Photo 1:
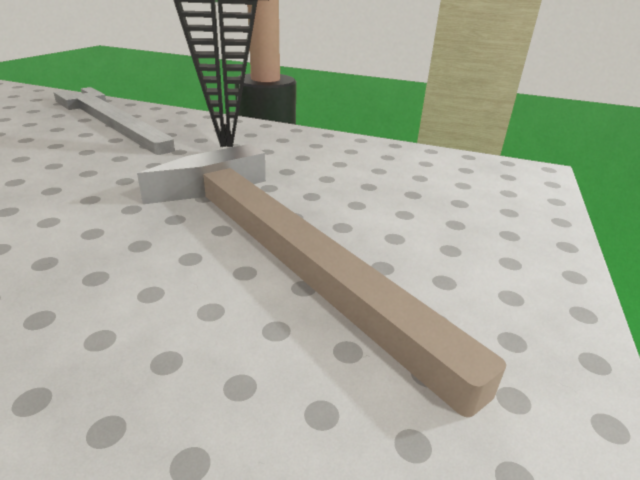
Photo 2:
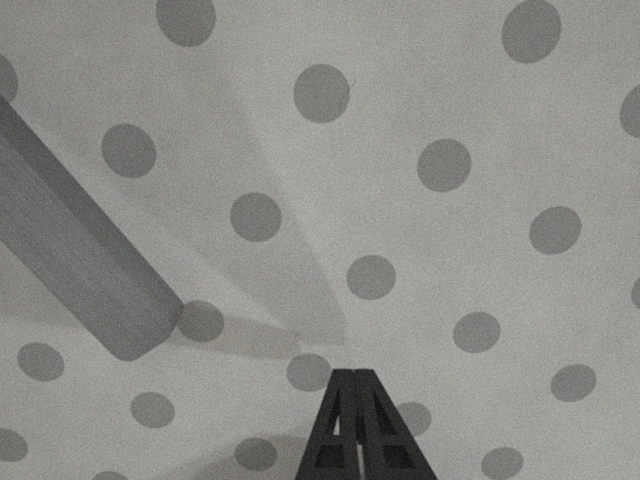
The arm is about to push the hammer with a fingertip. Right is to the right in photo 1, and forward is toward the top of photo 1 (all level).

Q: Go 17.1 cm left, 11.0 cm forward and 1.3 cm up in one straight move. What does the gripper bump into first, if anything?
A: Nothing
